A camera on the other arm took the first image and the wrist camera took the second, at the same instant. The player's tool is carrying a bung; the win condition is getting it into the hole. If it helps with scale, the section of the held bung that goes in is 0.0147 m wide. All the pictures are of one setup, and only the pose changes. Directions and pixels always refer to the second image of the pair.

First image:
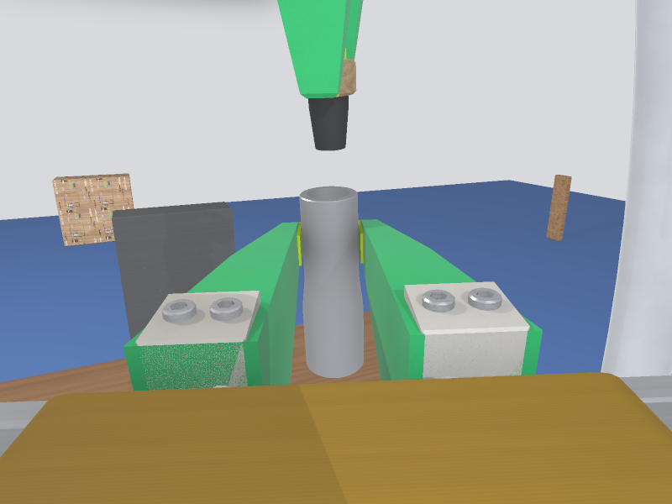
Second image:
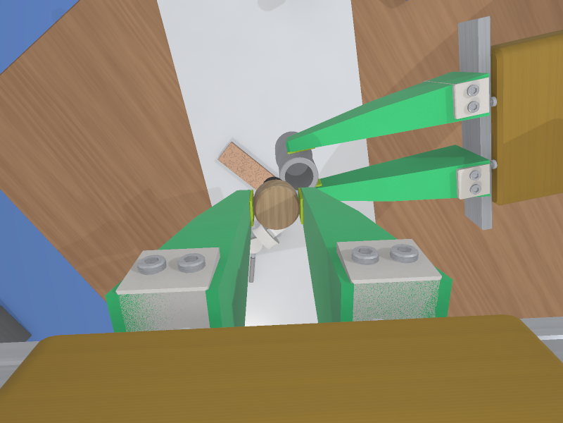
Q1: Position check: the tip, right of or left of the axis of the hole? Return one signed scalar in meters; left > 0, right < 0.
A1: 0.0141

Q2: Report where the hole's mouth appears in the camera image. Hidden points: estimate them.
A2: (299, 176)

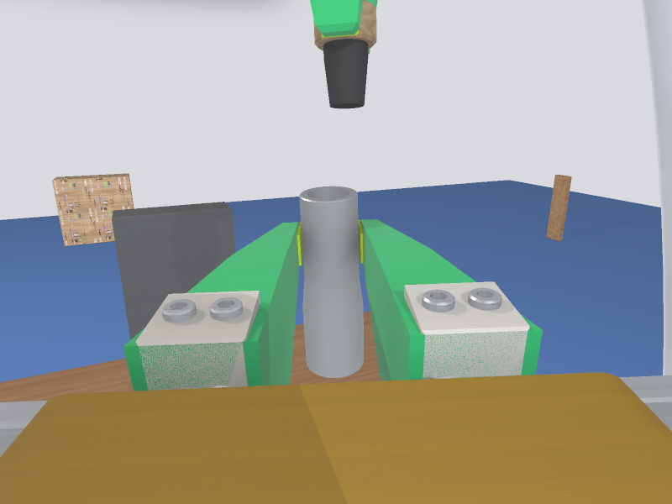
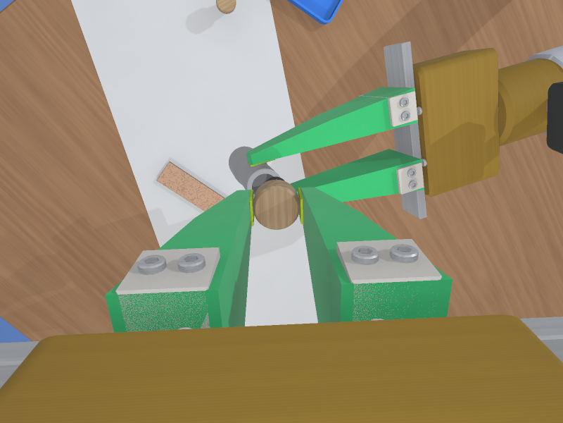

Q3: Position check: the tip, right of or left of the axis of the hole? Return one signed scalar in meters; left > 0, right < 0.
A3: 0.0009

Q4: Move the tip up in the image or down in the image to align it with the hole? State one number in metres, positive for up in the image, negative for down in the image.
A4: -0.0075

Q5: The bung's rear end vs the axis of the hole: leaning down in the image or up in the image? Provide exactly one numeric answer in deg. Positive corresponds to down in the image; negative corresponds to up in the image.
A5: 3

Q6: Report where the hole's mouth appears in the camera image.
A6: (264, 186)
